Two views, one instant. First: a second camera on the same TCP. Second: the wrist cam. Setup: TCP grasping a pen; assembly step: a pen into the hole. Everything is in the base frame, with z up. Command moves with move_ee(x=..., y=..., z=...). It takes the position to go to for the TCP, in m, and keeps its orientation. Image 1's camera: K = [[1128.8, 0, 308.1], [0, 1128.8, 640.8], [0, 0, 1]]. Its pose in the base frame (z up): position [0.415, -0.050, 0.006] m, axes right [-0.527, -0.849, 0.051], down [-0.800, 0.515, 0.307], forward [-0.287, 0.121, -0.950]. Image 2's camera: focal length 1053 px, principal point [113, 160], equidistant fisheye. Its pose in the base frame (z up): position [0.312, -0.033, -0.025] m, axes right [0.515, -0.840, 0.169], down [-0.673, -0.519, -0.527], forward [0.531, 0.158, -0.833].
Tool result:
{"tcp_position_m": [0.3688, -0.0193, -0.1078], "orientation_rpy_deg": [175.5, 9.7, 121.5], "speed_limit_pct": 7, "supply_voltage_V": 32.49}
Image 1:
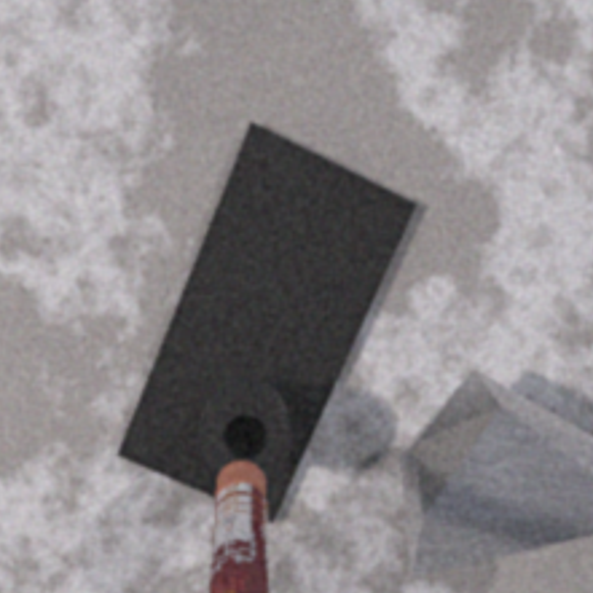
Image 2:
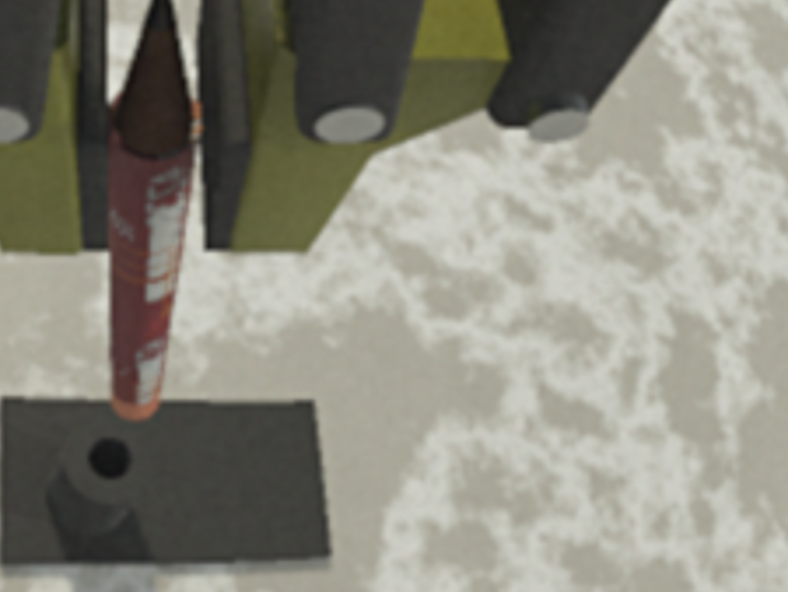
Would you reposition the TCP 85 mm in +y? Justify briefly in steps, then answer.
Now at [0.3688, -0.0193, -0.1078]
Move by [0.0000, 0.0850, 0.0000]
x: 0.3688 + 0.0000 = 0.3688
y: -0.0193 + 0.0850 = 0.0657
z: -0.1078 + 0.0000 = -0.1078
Answer: move_ee(x=0.3688, y=0.0657, z=-0.1078)
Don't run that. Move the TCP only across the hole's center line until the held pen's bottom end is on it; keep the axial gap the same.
move_ee(x=0.3707, y=-0.0212, z=-0.1078)
